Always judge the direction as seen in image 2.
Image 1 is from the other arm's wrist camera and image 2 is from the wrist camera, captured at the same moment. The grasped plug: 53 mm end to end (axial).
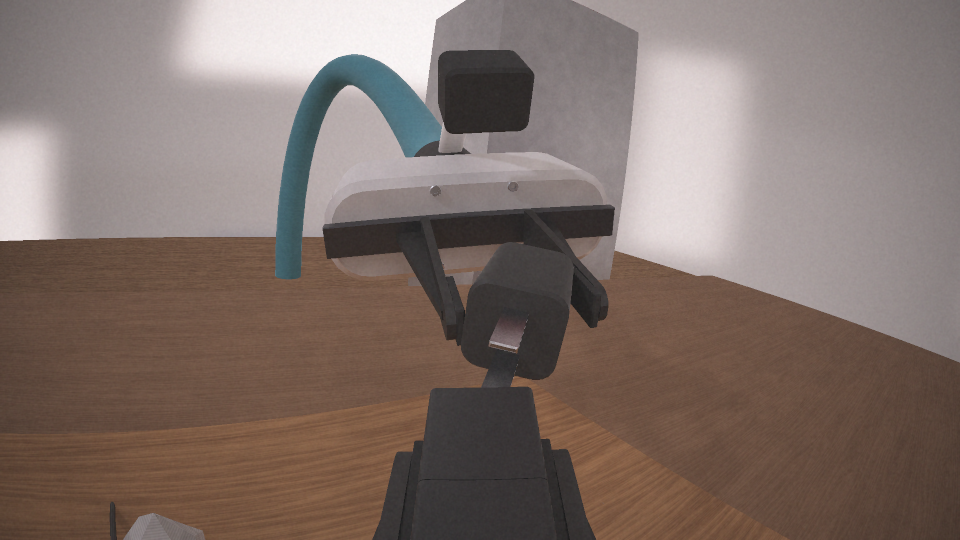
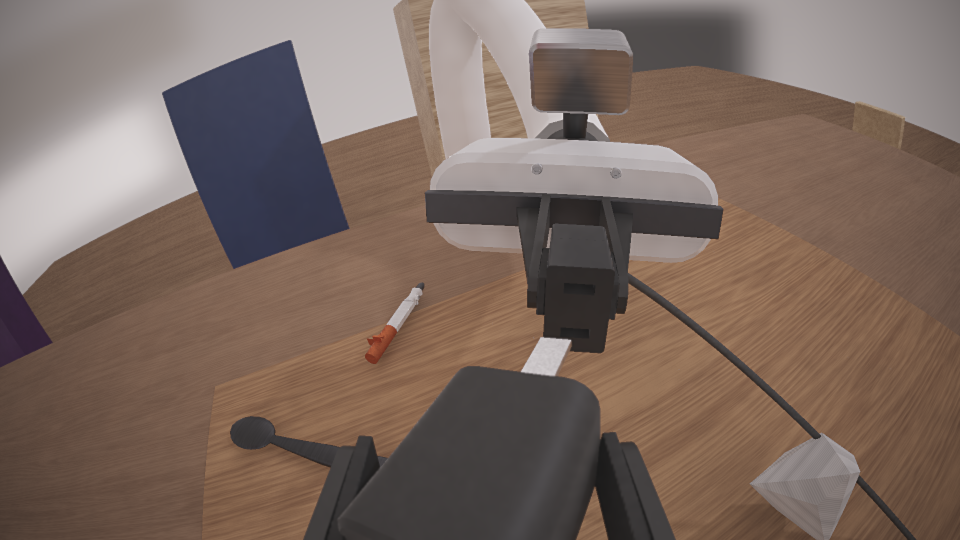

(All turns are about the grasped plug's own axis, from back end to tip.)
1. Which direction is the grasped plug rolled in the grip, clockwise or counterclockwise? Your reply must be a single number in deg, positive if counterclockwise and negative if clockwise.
10
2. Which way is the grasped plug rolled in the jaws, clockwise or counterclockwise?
counterclockwise
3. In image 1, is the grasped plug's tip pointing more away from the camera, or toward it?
toward
